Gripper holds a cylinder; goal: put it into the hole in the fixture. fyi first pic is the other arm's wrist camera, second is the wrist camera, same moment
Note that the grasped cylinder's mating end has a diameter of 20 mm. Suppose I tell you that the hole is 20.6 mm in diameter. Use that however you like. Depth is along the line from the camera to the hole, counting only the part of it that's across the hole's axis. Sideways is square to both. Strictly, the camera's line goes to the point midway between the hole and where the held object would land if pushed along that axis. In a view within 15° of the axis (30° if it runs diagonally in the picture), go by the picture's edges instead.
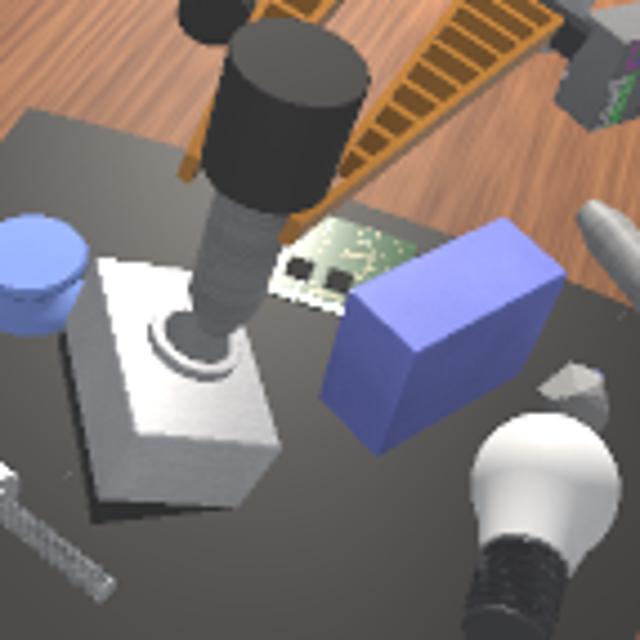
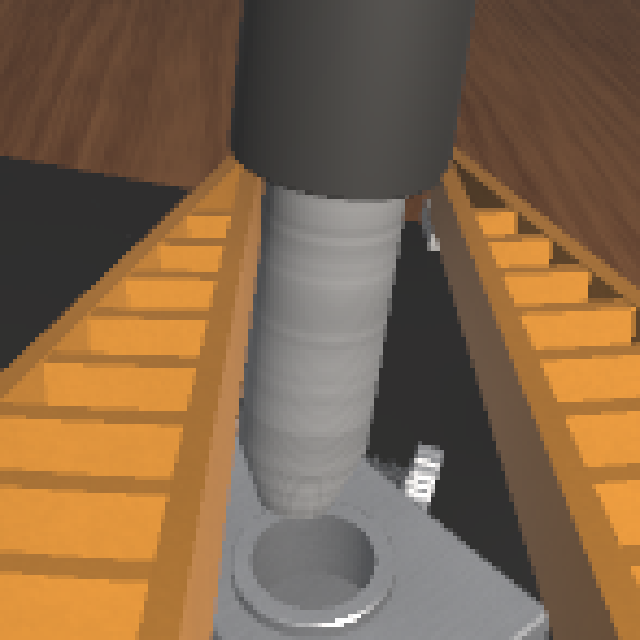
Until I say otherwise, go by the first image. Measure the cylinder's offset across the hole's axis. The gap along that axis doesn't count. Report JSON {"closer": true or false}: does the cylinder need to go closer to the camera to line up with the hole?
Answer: {"closer": false}
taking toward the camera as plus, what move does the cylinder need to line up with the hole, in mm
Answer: -4.5 mm
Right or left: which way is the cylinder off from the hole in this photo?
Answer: It's off to the right.
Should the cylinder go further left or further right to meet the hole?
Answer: left
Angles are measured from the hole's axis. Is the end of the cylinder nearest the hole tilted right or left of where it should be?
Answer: right
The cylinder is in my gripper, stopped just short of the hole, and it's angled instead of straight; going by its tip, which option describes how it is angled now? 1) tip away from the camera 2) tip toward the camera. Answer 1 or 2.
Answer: 1
